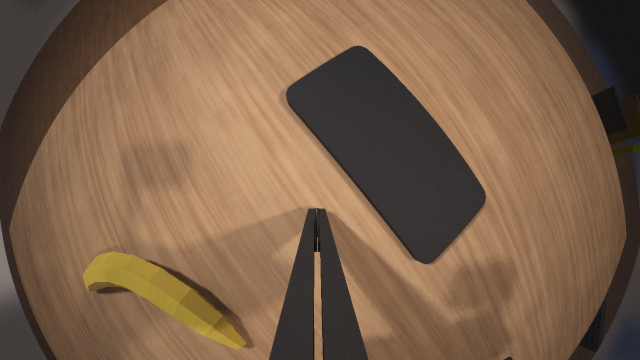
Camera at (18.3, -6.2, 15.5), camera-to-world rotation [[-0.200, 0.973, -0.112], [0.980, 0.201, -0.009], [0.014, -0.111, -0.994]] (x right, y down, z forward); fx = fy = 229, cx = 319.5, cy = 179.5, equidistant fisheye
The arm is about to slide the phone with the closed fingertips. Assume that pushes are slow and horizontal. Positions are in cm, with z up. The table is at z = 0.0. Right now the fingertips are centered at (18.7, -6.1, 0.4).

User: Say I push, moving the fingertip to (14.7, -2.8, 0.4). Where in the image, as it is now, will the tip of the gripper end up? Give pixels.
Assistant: (375, 162)

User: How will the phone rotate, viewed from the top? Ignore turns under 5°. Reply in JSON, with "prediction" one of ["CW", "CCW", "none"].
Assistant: {"prediction": "none"}

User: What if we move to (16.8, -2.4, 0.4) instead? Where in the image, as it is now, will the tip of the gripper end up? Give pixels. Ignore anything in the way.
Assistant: (375, 194)

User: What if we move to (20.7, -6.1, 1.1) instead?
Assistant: (310, 242)

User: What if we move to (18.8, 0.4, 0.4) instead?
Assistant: (407, 229)
